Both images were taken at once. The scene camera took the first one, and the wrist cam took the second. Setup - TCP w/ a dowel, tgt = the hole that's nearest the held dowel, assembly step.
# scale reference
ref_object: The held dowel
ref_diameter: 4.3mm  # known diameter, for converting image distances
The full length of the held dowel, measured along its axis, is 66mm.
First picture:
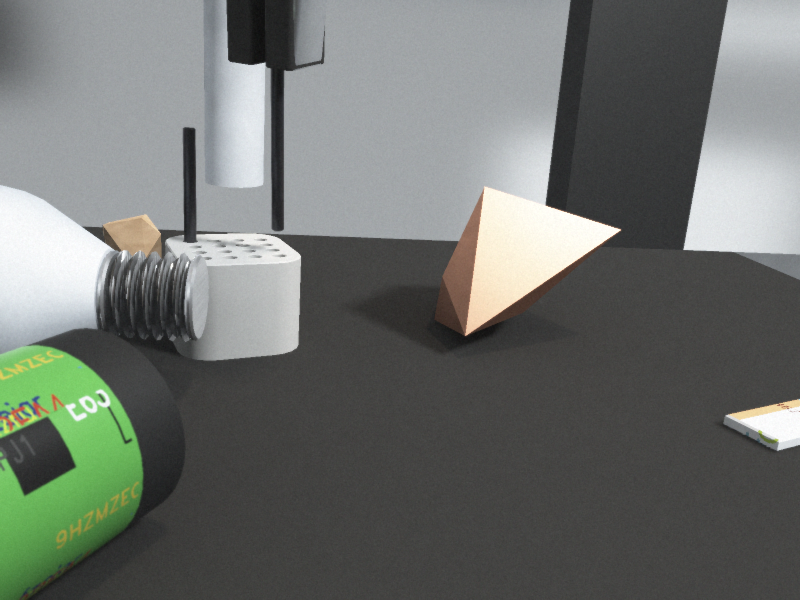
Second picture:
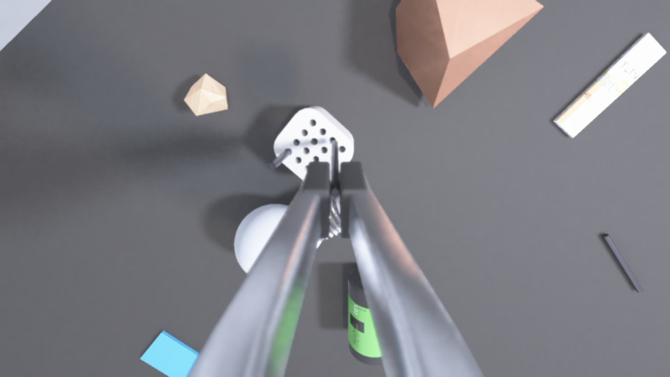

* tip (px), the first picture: (277,230)
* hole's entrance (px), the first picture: (272,249)
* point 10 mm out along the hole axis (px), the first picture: (273,221)
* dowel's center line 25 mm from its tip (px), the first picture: (277,160)
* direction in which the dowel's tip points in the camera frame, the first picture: [-0.07, 0.90, 0.44]
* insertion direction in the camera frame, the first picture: [-0.07, 0.96, 0.29]
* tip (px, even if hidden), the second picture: (334,143)
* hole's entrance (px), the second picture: (332,140)
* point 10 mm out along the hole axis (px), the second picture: (331,143)
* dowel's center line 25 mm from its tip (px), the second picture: (334,157)
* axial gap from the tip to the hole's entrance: 7.5 mm
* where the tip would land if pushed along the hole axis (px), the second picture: (335,141)
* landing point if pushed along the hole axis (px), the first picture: (277,250)

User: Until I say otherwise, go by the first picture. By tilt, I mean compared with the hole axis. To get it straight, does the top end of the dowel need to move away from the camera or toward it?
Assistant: Away

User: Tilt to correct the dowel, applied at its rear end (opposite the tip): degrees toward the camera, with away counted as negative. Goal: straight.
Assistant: -9°

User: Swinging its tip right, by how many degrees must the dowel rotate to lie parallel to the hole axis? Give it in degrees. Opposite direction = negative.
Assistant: -1

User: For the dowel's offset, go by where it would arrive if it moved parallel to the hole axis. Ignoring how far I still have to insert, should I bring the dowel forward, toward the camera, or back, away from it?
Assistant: I should bring it back.

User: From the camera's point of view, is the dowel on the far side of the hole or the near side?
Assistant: The near side

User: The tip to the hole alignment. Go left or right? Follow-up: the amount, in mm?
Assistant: 1.7 mm left

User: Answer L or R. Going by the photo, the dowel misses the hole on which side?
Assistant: R

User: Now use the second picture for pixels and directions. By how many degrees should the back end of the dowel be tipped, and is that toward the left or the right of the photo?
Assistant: 4°, toward the left.

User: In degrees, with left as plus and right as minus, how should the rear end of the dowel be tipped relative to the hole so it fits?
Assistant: +4°
